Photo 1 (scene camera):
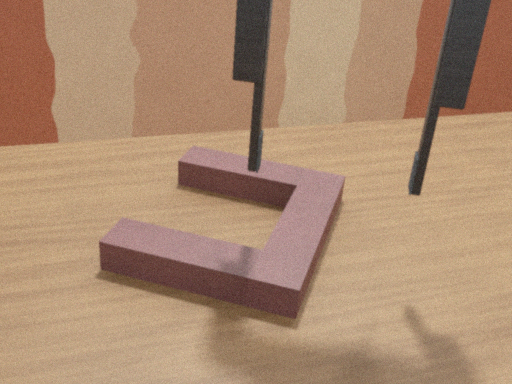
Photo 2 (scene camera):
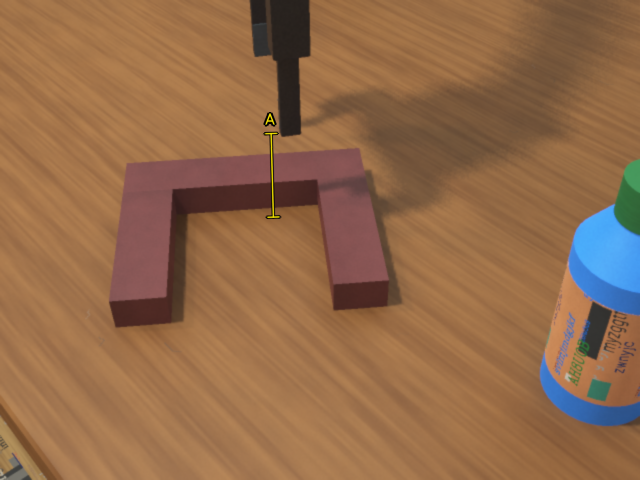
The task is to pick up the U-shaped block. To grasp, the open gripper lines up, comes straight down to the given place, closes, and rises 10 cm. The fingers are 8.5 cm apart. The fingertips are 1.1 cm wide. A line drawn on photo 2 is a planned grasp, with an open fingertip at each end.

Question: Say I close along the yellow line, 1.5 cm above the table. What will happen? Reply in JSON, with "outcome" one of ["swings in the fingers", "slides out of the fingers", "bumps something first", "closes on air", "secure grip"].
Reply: {"outcome": "secure grip"}
